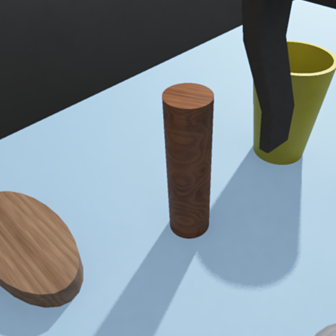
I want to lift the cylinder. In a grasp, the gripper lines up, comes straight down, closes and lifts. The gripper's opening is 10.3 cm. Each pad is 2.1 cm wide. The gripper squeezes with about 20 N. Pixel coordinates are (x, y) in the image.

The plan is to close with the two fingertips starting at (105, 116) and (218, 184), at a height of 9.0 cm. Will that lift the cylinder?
No.
